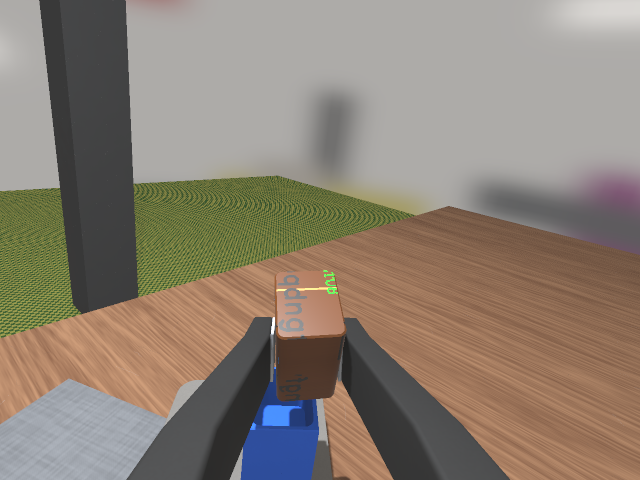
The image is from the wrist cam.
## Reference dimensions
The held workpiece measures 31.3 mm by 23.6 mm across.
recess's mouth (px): (283, 394)
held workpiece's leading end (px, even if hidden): (303, 365)
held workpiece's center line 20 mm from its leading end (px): (305, 337)
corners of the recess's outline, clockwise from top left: (257, 367), (309, 370), (314, 427), (249, 425)
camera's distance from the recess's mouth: 17.3 cm
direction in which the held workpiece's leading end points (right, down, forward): [-0.07, 0.77, 0.63]
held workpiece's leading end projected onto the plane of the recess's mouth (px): (299, 394)
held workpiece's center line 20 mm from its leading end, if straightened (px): (308, 325)
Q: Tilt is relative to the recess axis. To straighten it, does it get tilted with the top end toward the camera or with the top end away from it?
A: Top away
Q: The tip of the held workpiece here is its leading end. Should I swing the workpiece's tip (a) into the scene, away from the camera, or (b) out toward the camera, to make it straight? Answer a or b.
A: b
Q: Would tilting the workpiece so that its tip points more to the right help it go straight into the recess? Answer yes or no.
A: no
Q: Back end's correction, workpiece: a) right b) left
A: a
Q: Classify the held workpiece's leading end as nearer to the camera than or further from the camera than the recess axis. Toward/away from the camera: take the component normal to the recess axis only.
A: further
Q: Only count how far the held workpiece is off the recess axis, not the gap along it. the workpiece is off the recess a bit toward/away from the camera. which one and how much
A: away, 1.5 mm
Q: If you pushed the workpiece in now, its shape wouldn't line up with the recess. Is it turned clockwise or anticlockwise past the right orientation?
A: It's turned anticlockwise past it.
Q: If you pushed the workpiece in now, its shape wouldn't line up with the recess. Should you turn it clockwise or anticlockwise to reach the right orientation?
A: Turn it clockwise.
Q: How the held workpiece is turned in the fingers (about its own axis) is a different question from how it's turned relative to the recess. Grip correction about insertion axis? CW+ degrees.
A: +4°
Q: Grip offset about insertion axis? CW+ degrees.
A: -4°
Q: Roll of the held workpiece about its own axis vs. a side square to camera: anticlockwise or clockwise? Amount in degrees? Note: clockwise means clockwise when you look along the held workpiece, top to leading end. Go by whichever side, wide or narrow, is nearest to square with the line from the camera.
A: 9° anticlockwise
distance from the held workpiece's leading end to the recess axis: 7.2 mm
